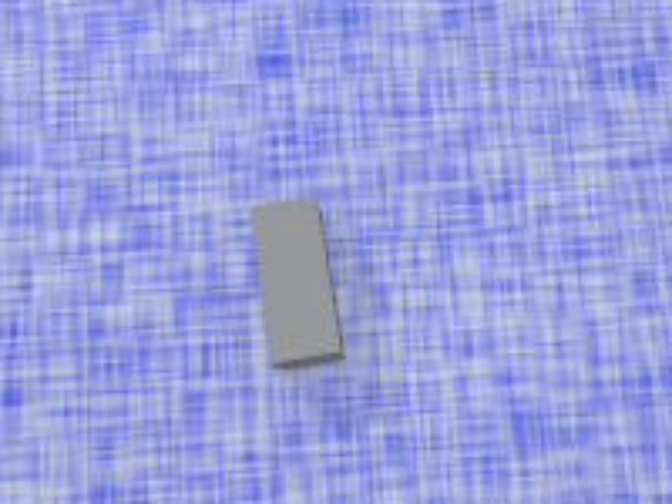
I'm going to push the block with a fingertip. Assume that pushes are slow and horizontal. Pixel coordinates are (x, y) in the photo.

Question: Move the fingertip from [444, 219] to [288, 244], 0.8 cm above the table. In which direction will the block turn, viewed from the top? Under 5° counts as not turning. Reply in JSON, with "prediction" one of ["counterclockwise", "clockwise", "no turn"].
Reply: {"prediction": "counterclockwise"}
